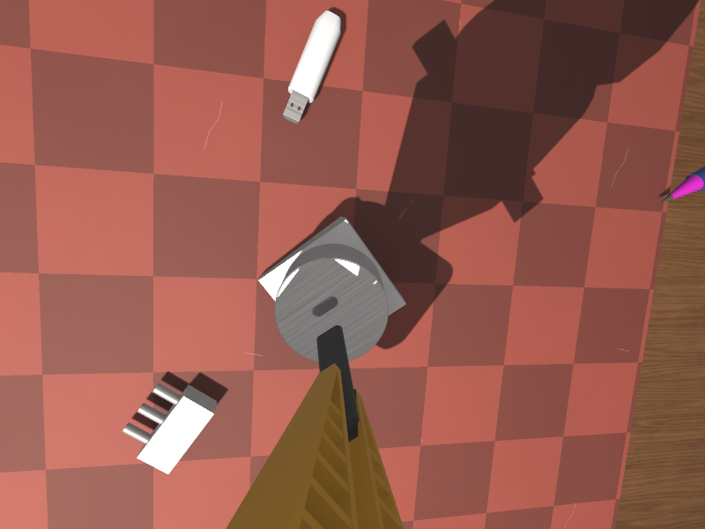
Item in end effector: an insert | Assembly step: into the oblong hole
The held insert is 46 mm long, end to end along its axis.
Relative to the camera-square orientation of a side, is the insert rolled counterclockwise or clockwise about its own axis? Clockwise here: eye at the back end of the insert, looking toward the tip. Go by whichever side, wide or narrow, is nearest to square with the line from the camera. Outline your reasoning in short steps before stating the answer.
Across its tip, its midline runs from (317, 341) to (341, 326)
Square to the camera, that would run from (315, 336) to (343, 331)
So it's rolled about 29° counterclockwise
Final answer: counterclockwise
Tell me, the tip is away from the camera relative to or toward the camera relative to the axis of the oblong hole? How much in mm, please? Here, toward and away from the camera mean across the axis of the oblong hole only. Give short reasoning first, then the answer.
Tip at (329, 334), oblong hole at (325, 307)
Gap along the axis ≈ 18.3 mm
Pushed straight in, it lands at (330, 315)
Its miss has a component of 7.7 px away from the camera
Scale that way ≈ 2.13 px/mm
Offset = 7.7 / 2.13 = 3.6 mm
Final answer: away, 3.6 mm
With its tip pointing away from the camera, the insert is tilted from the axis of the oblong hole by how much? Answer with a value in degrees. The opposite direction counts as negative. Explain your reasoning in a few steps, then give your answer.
Tip at (329, 334)
10 mm back along its center line: (331, 350)
If it were straight, that would be at (328, 345)
The difference has a component of 4.2 px away from the camera
At about 2.44 px/mm, that's 4.2 / 2.44 = 1.7 mm
Its back end leans asin(1.7 / 10) = 10° that way, so its tip points toward the camera
Final answer: -10
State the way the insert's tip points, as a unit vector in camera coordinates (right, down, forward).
[-0.13, -0.45, 0.88]
